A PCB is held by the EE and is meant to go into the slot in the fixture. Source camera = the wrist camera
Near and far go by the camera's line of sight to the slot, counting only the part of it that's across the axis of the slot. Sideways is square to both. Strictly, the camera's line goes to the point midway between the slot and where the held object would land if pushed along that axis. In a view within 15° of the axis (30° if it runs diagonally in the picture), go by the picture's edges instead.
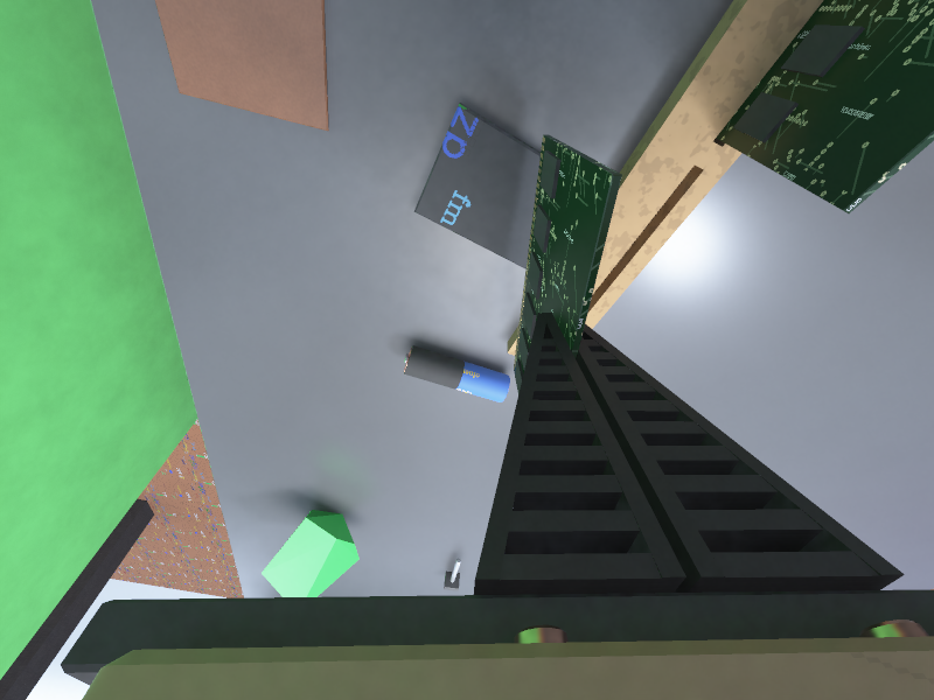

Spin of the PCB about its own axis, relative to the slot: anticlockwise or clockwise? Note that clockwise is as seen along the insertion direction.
Anticlockwise
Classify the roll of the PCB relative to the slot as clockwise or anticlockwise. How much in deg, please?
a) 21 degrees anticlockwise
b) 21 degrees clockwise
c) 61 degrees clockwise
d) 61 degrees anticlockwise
a
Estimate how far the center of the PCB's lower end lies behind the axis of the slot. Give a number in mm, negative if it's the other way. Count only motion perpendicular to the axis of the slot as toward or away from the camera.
-18.2
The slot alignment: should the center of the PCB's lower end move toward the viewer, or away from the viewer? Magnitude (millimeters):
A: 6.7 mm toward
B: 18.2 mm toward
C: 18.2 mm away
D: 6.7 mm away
C
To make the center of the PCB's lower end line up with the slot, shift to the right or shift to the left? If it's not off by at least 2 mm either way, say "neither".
Right
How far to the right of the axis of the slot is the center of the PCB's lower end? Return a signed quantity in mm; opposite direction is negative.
-26.6
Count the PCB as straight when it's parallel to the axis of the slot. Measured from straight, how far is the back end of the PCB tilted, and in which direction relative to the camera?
4°, toward the camera
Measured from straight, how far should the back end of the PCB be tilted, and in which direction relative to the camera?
4°, away from the camera
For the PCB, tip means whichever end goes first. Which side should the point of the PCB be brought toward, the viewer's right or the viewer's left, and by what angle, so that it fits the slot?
The viewer's right, 7°
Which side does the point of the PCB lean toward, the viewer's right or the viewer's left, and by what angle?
The viewer's left, 7°
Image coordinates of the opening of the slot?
[608, 281]
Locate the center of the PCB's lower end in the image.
[527, 273]
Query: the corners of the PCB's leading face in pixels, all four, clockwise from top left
[541, 142], [547, 142], [517, 364], [513, 364]
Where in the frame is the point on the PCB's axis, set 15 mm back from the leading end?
[534, 293]
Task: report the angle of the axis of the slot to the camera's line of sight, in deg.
35
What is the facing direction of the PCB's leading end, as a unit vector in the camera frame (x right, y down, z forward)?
[-0.02, -0.58, 0.81]
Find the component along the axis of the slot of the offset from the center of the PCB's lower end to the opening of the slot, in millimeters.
8.0
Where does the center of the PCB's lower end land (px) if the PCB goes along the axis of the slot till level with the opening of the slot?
[526, 262]
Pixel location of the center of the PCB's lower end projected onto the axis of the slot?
[613, 293]
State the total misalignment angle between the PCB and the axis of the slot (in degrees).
8
